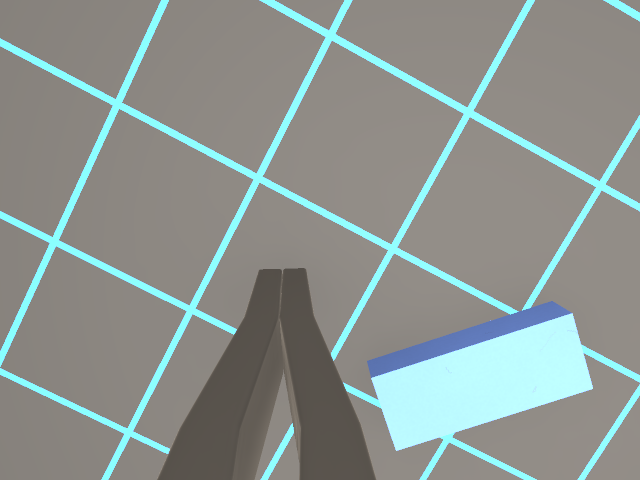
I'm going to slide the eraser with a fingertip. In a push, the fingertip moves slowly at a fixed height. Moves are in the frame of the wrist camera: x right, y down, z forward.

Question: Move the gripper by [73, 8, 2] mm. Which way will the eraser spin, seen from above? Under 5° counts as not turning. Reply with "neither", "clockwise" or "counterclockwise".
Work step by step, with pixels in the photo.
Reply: The push goes from [284, 298] to [547, 328].
In the photo, it goes mostly right.
The center of mass is at [475, 374].
The push's line passes above the center of mass.
Pushing right, above the center of mass, turns it clockwise.
Answer: clockwise
